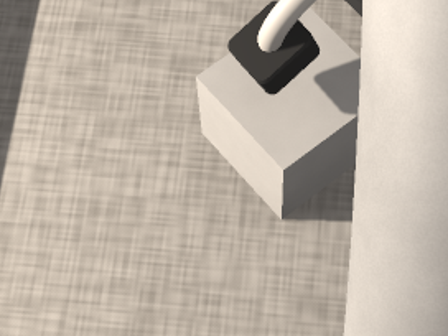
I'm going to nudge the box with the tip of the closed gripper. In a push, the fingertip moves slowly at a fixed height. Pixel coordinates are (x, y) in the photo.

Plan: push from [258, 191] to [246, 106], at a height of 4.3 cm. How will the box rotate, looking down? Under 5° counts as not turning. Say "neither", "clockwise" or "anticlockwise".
clockwise
